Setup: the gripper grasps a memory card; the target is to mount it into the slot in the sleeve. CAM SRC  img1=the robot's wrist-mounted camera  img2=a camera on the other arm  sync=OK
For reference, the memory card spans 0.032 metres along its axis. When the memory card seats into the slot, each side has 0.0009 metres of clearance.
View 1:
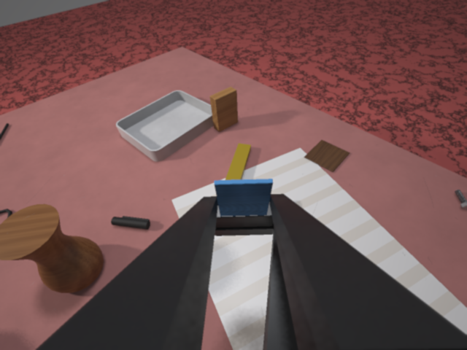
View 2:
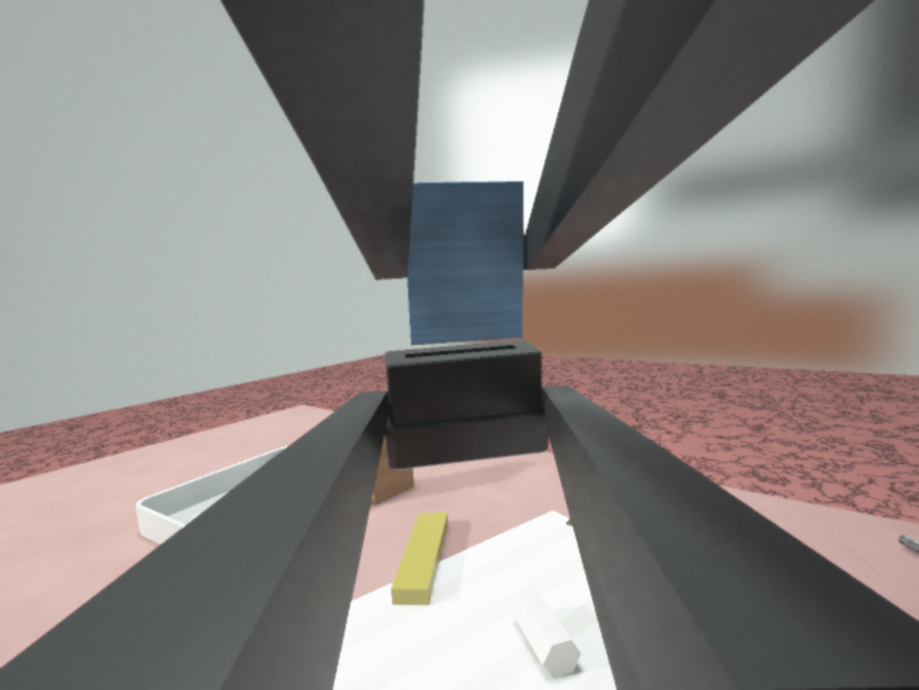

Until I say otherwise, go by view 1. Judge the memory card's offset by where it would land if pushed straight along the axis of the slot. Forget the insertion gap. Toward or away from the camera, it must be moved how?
Away from the camera
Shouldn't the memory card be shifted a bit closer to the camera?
No
